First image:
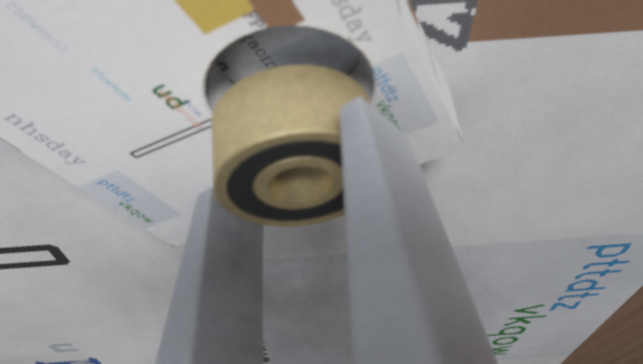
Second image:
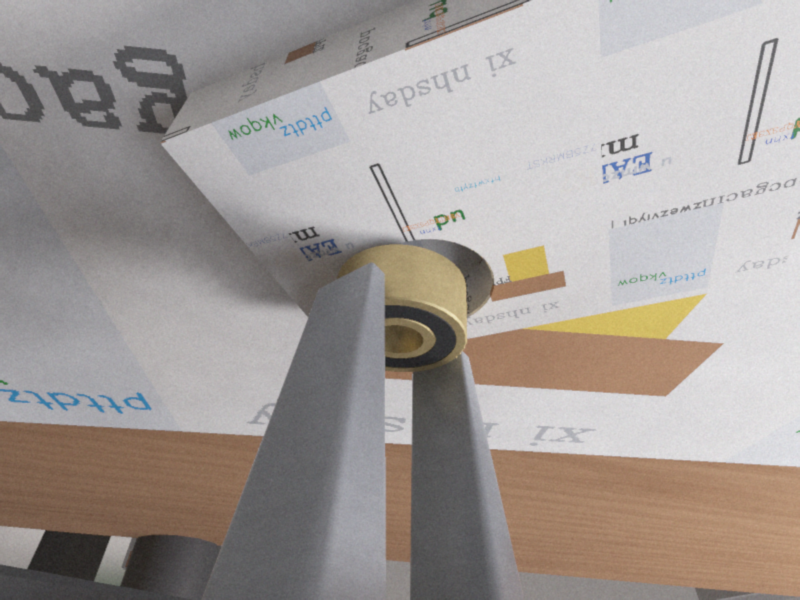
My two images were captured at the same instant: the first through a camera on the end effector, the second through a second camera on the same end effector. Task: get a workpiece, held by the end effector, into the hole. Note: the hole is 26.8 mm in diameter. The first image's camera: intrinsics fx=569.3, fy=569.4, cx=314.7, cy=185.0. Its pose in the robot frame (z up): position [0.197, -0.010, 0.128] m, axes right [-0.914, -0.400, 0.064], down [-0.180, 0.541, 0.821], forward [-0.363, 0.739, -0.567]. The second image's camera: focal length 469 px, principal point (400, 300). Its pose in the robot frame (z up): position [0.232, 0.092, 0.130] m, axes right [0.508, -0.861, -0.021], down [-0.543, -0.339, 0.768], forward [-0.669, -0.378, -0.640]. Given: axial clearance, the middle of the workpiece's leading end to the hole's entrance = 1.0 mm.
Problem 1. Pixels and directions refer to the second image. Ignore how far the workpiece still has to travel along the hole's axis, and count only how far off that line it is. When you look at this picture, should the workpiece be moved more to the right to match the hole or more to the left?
right
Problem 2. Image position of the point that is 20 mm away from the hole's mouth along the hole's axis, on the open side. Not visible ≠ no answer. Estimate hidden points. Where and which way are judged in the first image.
(296, 200)
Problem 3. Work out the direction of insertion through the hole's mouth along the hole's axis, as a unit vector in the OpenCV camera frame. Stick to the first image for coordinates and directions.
[-0.06, -0.82, 0.57]
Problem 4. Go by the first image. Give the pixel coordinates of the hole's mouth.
(290, 94)
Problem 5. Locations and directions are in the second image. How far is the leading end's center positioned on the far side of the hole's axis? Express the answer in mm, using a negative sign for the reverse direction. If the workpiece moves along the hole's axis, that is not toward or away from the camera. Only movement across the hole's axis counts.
-0.7
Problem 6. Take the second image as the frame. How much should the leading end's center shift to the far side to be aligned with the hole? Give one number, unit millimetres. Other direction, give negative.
0.7
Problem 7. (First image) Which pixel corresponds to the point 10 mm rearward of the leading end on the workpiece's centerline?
(298, 172)
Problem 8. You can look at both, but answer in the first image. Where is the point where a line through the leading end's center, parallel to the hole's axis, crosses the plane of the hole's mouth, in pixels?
(292, 118)
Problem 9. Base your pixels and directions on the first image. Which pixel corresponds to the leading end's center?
(292, 123)
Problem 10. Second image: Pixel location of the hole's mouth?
(427, 287)
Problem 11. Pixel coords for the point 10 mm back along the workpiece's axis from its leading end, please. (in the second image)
(397, 329)
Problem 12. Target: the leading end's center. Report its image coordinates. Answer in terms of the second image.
(400, 289)
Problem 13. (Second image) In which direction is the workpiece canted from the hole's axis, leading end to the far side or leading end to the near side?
Near side
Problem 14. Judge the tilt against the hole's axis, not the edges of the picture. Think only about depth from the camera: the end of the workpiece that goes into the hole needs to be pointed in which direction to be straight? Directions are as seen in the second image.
Away from the camera
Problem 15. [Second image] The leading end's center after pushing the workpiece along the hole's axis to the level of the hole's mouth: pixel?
(401, 285)
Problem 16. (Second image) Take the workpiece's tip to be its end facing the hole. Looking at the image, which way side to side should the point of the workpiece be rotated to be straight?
Left
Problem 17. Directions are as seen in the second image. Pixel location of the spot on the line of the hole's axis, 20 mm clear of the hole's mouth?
(429, 370)
